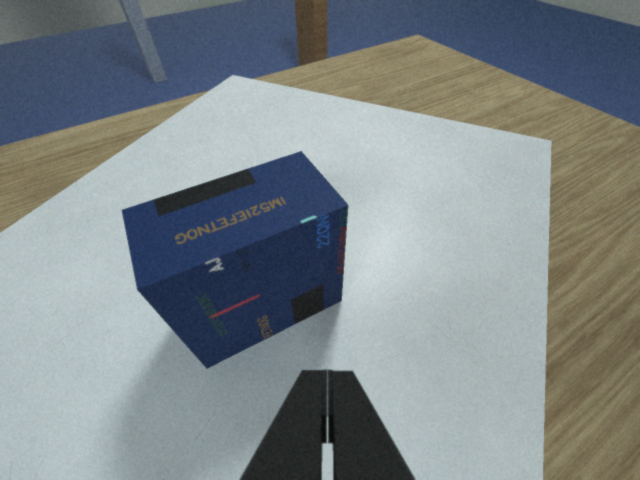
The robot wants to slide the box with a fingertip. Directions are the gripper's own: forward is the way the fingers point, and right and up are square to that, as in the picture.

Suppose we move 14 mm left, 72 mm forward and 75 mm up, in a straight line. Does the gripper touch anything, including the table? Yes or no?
Yes

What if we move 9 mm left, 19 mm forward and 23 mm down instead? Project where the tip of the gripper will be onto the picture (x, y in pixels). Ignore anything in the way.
(304, 398)
